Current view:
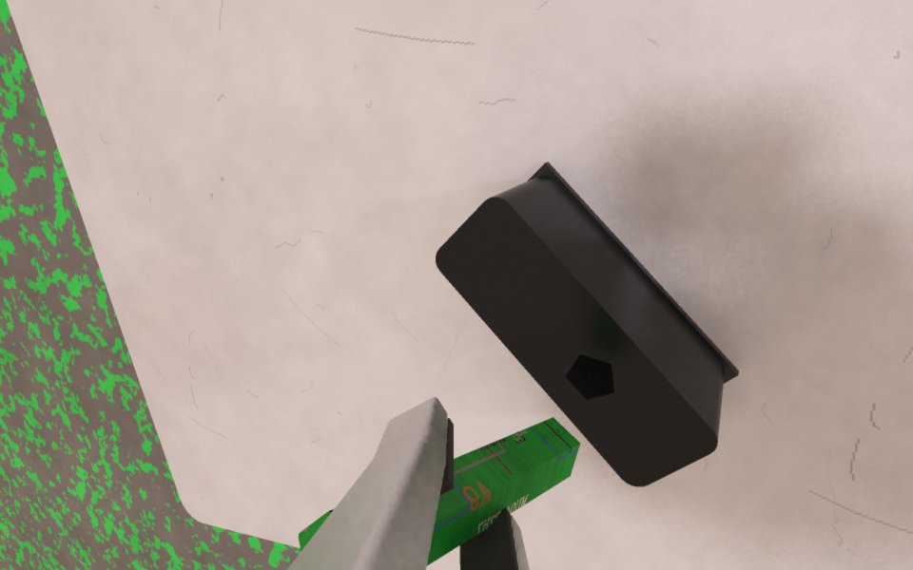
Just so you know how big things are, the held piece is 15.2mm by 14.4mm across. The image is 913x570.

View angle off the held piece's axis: 32 degrees
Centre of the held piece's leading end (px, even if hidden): [554, 447]
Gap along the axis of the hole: 33.3 mm
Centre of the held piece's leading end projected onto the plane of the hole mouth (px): [586, 388]
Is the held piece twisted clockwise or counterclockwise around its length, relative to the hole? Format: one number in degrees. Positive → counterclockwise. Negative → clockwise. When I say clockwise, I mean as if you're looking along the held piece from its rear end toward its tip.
-18
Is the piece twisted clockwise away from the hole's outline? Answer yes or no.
Yes
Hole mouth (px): [591, 377]
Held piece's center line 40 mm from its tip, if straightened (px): [494, 557]
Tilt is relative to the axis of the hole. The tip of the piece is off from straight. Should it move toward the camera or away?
toward
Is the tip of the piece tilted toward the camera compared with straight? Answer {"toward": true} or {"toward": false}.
{"toward": false}
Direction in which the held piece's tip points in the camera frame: [0.61, -0.01, 0.79]
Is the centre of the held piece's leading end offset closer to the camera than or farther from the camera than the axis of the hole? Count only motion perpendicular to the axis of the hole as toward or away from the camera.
Farther
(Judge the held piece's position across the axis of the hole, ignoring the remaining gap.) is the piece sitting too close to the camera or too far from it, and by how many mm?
too far from the camera, 4.1 mm
